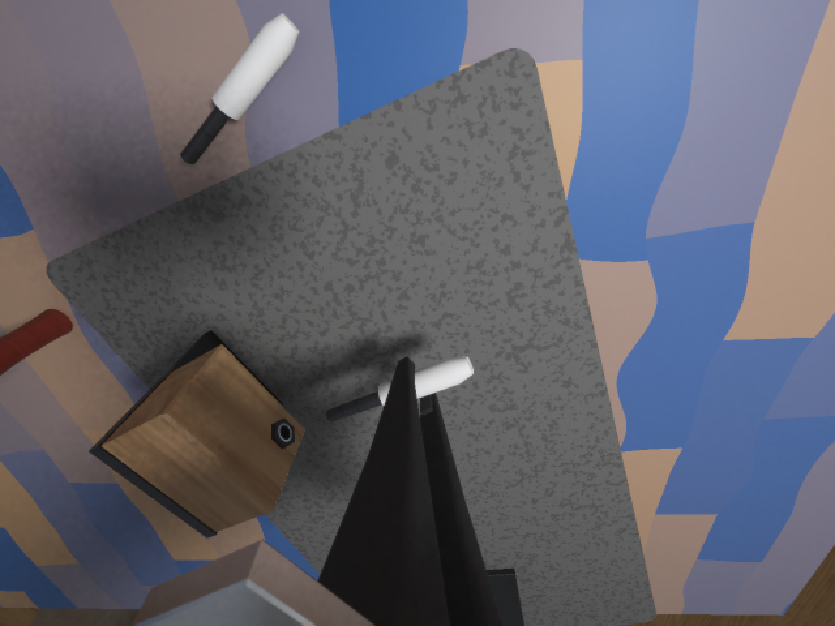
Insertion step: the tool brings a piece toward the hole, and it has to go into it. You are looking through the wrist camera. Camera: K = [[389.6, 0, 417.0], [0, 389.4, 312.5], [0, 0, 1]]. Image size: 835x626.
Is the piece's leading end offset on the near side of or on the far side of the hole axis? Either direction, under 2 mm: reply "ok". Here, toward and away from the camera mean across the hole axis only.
far side
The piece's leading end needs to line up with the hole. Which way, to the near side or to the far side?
near side
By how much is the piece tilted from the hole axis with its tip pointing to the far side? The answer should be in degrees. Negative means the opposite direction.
-2
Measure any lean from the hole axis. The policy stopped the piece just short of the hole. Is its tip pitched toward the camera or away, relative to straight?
Its tip is pitched toward the camera.
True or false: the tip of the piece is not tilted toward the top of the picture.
False
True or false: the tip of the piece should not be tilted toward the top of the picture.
True
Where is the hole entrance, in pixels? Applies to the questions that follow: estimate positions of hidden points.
(285, 432)
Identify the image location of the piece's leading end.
(329, 416)
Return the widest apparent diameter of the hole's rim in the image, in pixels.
15 px
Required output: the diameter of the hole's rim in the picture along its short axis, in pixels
10 px
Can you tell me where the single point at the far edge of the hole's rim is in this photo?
(289, 430)
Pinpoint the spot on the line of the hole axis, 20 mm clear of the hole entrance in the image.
(318, 417)
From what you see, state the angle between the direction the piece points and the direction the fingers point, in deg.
87°
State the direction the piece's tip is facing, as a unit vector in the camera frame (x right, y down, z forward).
[-0.89, 0.37, 0.26]
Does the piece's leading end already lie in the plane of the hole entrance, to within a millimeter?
no
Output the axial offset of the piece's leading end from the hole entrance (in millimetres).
20.4 mm
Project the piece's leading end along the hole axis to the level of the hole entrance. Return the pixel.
(295, 431)
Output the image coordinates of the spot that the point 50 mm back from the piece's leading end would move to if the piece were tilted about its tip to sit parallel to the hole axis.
(420, 375)
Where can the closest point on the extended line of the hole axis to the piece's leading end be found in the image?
(319, 417)
